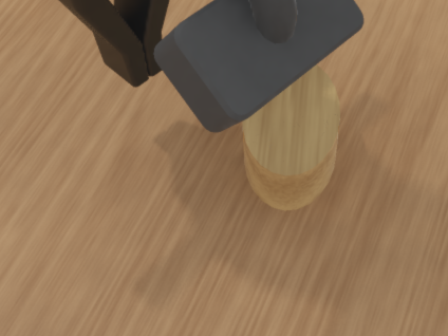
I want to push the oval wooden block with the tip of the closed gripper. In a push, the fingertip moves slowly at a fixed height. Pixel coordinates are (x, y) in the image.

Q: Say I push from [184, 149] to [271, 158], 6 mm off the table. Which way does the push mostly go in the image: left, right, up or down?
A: right

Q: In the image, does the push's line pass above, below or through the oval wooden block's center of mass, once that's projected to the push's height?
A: Below it

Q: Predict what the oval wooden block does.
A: It slides, and turns counterclockwise by about 30° (seen from above).
